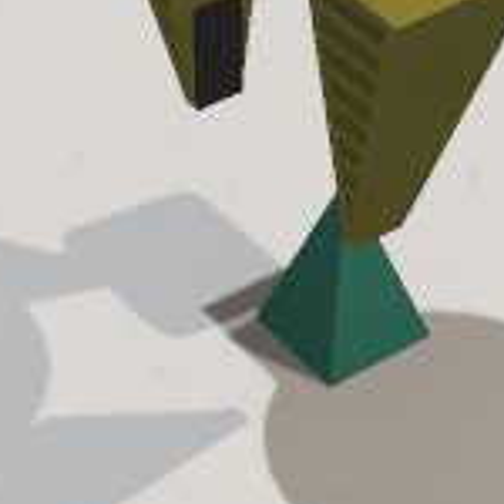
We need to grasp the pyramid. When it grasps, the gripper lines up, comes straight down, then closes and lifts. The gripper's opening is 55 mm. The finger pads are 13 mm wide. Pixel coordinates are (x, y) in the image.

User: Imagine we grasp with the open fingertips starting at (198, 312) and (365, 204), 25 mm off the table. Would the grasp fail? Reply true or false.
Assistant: false
